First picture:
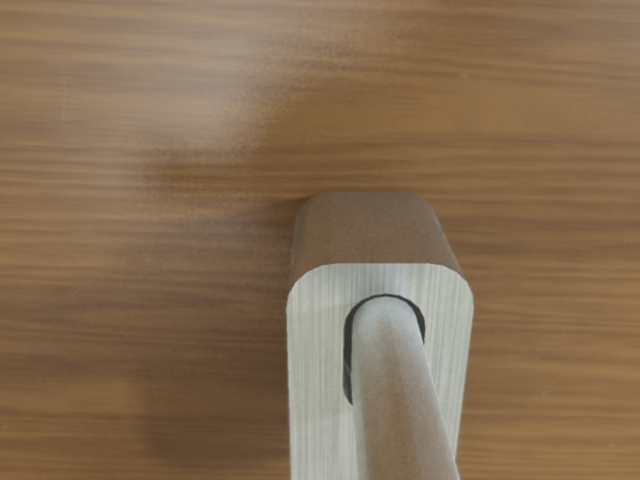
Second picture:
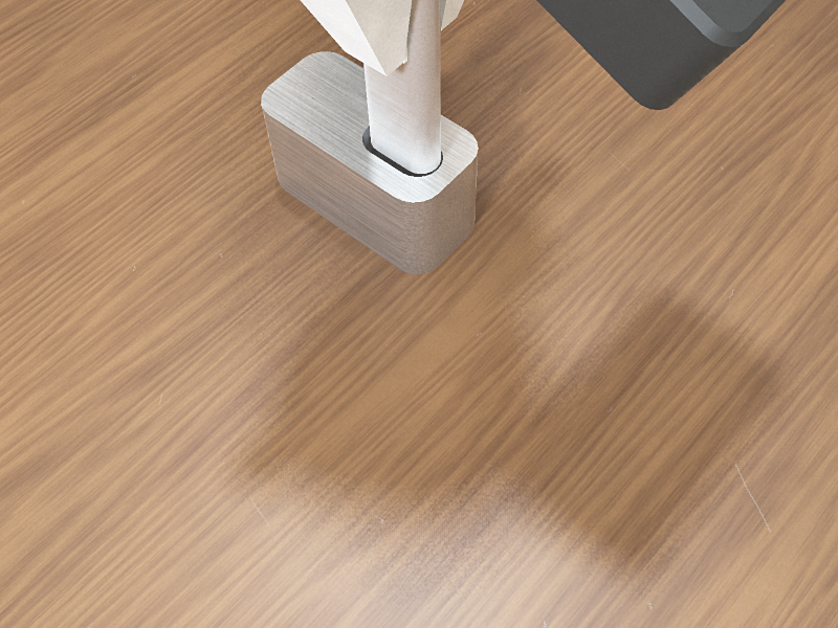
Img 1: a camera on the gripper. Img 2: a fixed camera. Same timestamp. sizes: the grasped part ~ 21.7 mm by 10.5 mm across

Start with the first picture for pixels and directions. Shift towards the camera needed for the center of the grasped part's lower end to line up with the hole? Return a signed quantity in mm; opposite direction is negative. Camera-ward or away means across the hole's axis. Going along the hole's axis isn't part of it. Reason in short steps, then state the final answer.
The first picture: tip at (382, 352), hole at (383, 357)
The second picture: tip at (405, 149), hole at (402, 147)
Let g be the gap along the axis, d the offset away from the first picture's camera, and s the offset to the right in the first picture
s ≈ 0.1 mm
In the first picture it looks -0.8 mm out along the axis: 0.59 g + 0.81 d = -0.8
In the second picture it looks 0.8 mm across the axis (right is positive): -0.84 d - 0.54 s = 0.8
Solving: g = 0.0 mm, d = -1.0 mm
=> -1.0

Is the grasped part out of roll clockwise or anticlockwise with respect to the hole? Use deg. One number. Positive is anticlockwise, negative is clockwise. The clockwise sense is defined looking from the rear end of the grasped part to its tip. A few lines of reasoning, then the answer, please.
Across its tip, its midline runs from (351, 352) to (414, 352)
Matched to the hole, that would run from (351, 352) to (414, 352)
So it's rolled about 0°
=> 0

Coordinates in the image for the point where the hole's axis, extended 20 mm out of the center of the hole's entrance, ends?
(396, 442)

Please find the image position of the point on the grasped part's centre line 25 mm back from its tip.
(401, 465)

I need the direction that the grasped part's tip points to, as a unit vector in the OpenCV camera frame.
[0.00, -0.42, 0.91]

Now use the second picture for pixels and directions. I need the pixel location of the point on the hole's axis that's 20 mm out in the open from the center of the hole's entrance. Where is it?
(399, 94)

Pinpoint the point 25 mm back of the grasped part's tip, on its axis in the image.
(402, 81)

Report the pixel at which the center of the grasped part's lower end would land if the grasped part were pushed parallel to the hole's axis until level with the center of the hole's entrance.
(405, 149)

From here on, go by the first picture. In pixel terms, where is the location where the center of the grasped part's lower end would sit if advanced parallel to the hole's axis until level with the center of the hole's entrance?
(382, 352)
